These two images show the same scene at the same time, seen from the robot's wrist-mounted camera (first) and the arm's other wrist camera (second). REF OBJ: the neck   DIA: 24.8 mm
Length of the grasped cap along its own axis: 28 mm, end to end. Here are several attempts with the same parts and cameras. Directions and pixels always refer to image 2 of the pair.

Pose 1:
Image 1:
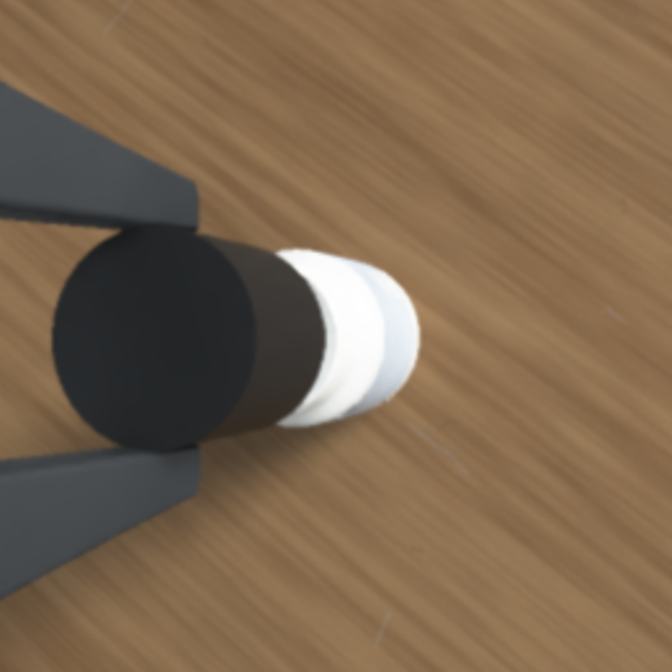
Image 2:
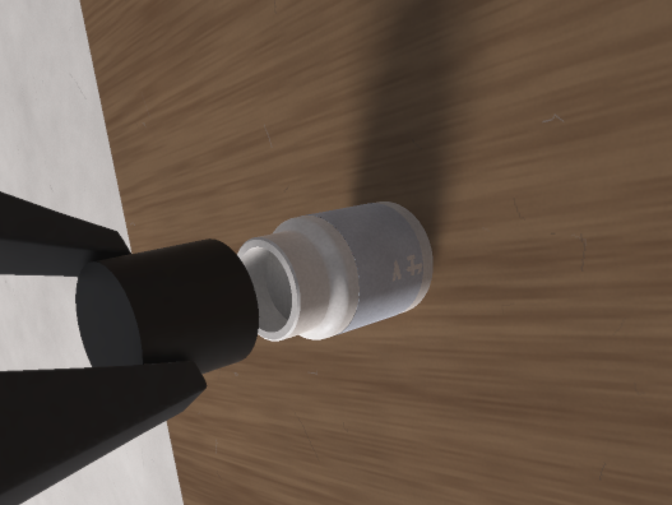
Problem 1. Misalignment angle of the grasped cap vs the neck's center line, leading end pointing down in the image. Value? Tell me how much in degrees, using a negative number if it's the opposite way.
0
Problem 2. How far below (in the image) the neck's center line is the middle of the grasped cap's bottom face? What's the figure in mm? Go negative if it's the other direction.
0
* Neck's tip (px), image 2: (263, 290)
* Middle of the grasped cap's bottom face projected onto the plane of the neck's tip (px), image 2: (263, 289)

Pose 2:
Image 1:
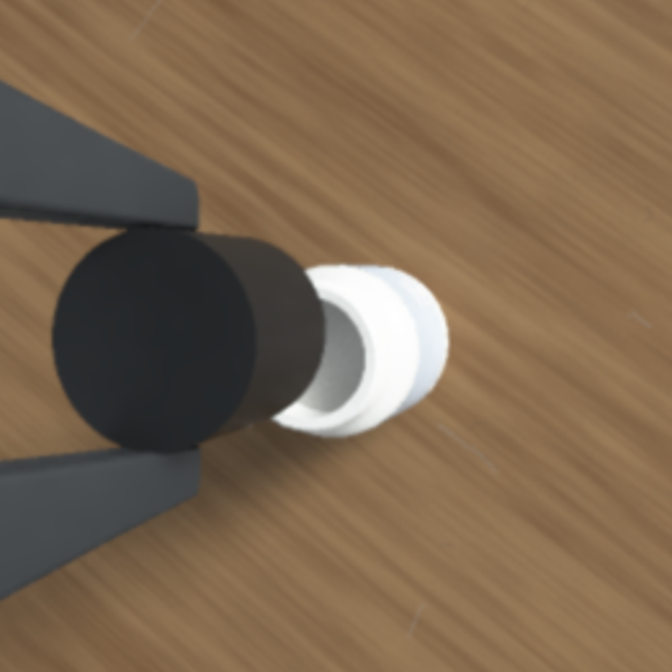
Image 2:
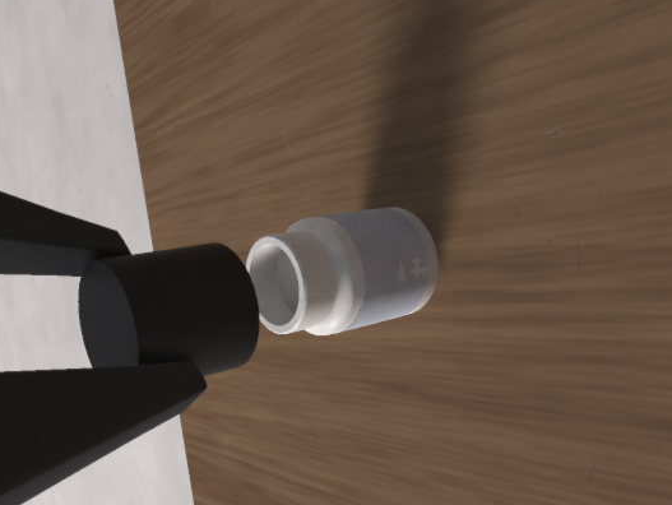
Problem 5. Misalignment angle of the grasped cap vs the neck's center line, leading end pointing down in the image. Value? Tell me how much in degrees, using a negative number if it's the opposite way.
0
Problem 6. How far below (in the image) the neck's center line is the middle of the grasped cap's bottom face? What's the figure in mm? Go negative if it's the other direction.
2
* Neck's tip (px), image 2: (273, 285)
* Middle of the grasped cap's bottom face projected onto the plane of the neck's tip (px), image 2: (290, 291)
